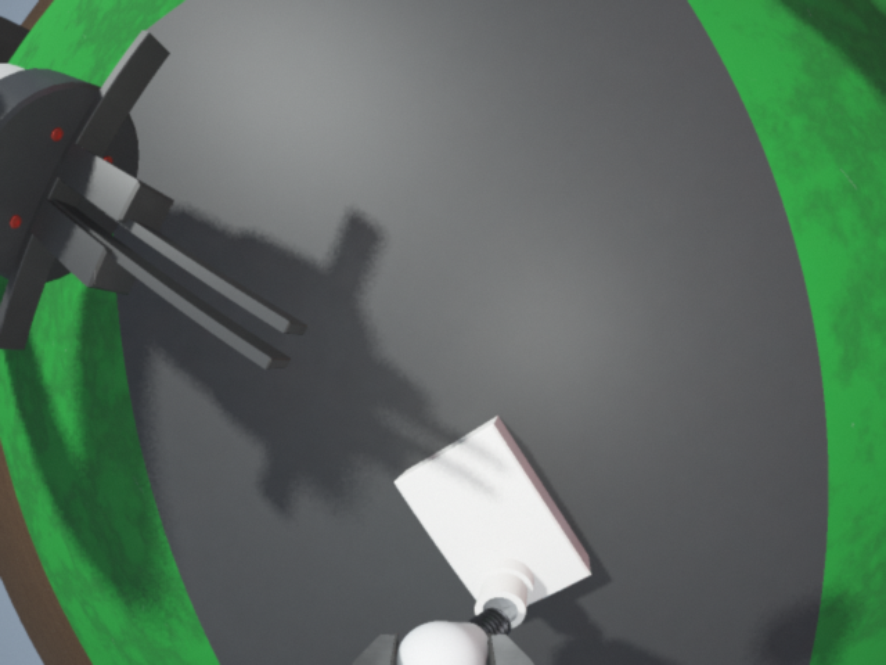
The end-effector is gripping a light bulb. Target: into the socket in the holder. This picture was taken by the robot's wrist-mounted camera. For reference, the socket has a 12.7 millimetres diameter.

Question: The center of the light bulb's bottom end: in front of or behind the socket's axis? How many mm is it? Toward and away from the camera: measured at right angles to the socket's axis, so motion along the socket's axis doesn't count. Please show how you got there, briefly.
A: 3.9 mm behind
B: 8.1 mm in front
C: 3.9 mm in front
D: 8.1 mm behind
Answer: Leading end at (497, 621), socket at (500, 611)
Gap along the axis ≈ 11.8 mm
Pushed straight in, it lands at (501, 602)
Its miss has a component of 8.7 px toward the viewer
Scale that way ≈ 2.23 px/mm
Offset = 8.7 / 2.23 = 3.9 mm
Final answer: C

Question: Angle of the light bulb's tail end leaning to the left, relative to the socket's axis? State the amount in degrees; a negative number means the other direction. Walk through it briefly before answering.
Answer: Leading end at (497, 621)
20 mm back along its center line: (456, 651)
If it were straight, that would be at (488, 660)
The difference has a component of 33.1 px to the left
At about 3.47 px/mm, that's 33.1 / 3.47 = 9.5 mm
Its tail end leans asin(9.5 / 20) = 28° that way, so its leading end points to the right
Final answer: 28
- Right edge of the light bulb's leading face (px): (511, 629)
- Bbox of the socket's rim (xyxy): [482, 597, 518, 624]
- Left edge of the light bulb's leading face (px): (483, 614)
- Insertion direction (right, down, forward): [0.23, 0.01, 0.97]
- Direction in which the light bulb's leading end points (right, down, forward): [0.67, 0.02, 0.74]
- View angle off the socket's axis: 36°
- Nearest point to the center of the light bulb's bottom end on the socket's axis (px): (495, 630)
